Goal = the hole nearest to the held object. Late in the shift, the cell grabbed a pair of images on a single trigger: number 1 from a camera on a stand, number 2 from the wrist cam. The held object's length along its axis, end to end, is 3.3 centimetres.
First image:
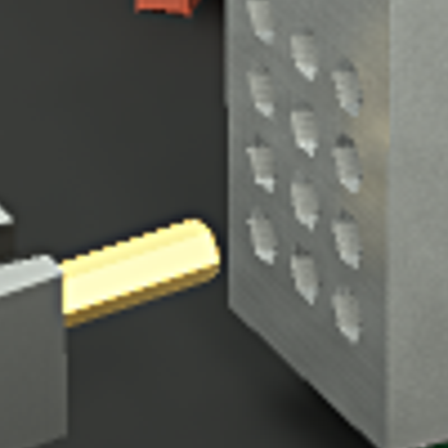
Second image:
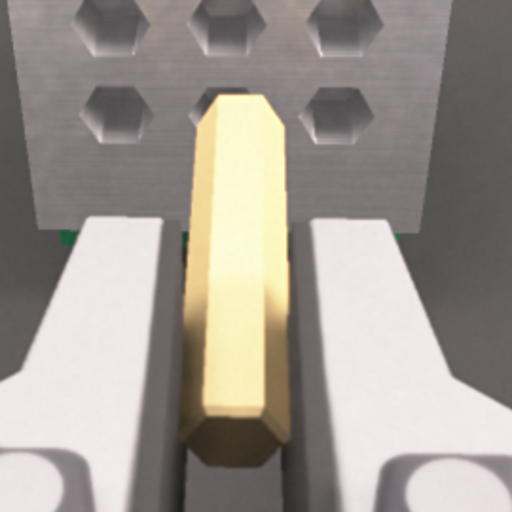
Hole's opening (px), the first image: [304, 199]
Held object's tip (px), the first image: [208, 247]
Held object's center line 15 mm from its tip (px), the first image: [95, 285]
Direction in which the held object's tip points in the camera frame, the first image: [0.89, -0.25, 0.37]
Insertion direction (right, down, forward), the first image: [0.89, -0.17, 0.42]
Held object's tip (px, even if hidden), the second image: [240, 123]
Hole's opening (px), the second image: [226, 24]
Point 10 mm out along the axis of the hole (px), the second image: [225, 76]
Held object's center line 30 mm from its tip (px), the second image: [234, 400]
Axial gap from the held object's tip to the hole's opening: 13.8 mm
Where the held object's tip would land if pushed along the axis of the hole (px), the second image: [240, 48]
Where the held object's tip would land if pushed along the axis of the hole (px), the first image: [310, 222]
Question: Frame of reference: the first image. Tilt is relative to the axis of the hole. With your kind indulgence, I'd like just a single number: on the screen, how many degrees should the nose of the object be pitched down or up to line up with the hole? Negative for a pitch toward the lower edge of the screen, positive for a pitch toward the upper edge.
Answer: -4°
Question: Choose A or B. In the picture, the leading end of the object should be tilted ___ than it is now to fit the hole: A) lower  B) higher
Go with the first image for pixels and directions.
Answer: A
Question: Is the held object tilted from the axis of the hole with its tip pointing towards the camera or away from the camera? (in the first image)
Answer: Towards
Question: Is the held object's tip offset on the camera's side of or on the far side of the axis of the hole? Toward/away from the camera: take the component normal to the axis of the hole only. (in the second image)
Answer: Far side
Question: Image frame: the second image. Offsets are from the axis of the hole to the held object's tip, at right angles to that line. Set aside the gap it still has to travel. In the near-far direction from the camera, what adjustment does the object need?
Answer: Move it nearer the camera.
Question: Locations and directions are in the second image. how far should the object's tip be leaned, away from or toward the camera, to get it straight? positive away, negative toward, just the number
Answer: +5°
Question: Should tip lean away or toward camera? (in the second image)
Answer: away
